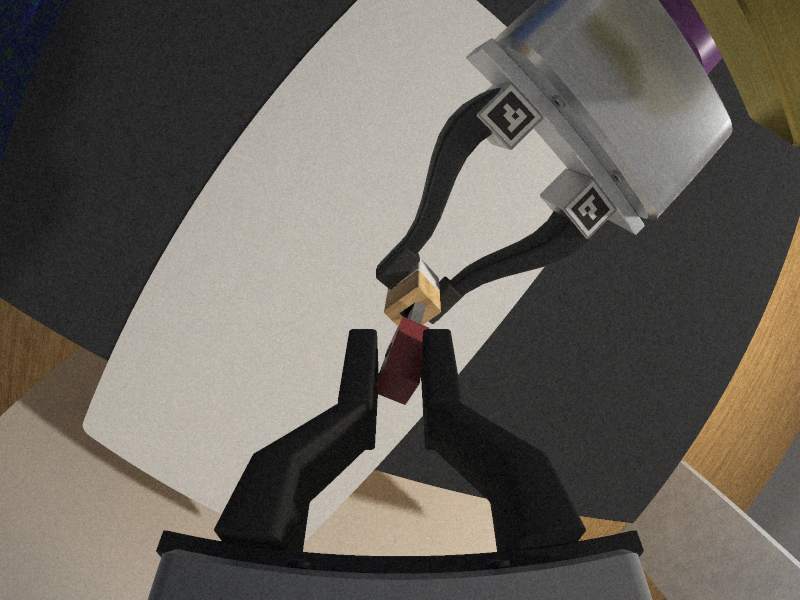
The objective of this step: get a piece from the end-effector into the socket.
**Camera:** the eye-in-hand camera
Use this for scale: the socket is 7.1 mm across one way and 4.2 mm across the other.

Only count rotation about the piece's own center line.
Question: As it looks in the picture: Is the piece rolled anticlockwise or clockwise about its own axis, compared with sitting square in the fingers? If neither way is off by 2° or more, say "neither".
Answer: Clockwise
